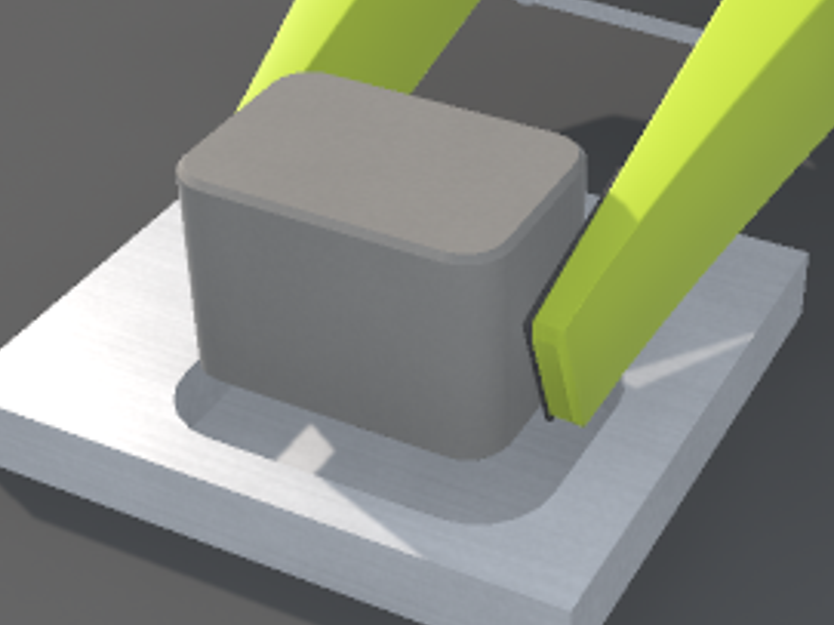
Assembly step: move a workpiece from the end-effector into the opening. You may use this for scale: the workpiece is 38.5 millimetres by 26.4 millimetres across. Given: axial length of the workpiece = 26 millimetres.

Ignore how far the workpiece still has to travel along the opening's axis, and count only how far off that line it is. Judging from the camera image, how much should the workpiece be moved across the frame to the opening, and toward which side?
1 mm toward the right

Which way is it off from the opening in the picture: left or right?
Left

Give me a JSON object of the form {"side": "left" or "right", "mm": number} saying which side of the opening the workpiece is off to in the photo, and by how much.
{"side": "left", "mm": 1}

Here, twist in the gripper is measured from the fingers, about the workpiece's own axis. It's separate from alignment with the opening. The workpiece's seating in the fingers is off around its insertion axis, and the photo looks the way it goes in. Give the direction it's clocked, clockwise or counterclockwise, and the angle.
counterclockwise, 3°

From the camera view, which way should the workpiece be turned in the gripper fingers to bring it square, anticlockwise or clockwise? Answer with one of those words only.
clockwise

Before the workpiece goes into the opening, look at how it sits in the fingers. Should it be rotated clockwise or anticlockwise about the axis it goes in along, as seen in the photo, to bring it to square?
It should be rotated clockwise.

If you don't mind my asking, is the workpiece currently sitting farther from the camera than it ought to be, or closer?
farther
